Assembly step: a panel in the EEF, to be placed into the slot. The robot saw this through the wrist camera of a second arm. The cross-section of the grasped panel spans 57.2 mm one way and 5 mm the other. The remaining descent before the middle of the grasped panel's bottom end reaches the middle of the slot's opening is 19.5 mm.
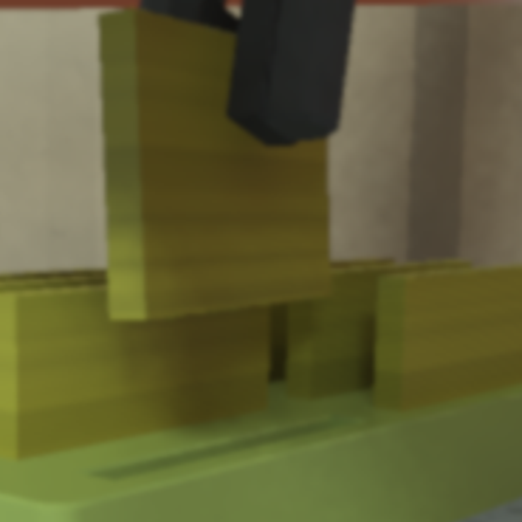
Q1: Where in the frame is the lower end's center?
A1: [234, 306]

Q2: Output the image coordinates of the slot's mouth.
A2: [236, 443]

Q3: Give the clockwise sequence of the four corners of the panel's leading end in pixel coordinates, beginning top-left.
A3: [109, 320], [301, 296], [331, 295], [145, 320]

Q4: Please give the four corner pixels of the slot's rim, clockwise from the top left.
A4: [78, 471], [331, 415], [365, 419], [114, 479]

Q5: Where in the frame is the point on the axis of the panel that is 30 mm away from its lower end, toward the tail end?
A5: [228, 86]

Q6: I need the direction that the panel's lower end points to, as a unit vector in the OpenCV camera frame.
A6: [0.04, 0.99, 0.12]

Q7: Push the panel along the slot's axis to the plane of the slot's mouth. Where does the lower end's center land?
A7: [232, 444]

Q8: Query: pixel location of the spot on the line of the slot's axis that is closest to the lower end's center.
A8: [238, 306]

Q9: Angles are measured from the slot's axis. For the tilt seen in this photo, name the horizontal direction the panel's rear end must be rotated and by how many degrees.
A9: Right, 3°

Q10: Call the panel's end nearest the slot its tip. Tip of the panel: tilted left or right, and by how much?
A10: Right by 3°

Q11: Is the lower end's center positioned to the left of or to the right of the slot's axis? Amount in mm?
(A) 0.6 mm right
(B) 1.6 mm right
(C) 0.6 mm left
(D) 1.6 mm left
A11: C

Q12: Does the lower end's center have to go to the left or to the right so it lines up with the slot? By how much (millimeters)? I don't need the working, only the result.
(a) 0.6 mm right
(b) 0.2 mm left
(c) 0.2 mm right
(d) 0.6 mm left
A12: a

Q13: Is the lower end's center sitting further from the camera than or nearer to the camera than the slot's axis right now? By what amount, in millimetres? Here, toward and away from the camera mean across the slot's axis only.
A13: Nearer, 1.2 mm

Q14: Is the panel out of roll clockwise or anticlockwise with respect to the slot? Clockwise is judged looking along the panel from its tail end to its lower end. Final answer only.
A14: Anticlockwise

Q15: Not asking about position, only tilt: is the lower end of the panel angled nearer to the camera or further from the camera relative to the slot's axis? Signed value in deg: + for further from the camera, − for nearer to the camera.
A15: -2
